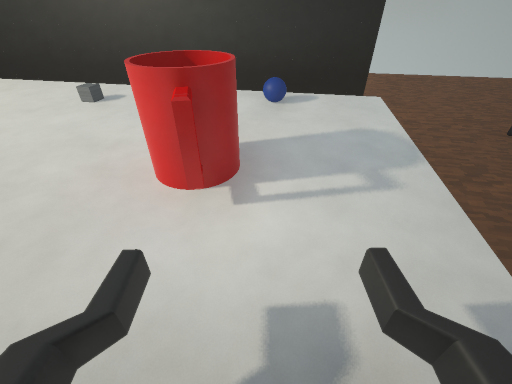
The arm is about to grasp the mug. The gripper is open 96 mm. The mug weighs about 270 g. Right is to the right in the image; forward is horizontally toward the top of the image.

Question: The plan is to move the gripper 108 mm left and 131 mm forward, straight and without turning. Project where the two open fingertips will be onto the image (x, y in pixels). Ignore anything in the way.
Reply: (73, 139) and (185, 138)

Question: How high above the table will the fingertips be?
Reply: 43 mm

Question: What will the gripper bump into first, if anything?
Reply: The mug

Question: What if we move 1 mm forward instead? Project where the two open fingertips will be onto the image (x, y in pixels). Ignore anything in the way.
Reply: (147, 260) and (361, 259)

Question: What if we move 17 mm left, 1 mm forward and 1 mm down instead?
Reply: (111, 261) and (324, 260)

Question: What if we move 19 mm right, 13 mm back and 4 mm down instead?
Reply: (184, 295) and (415, 293)
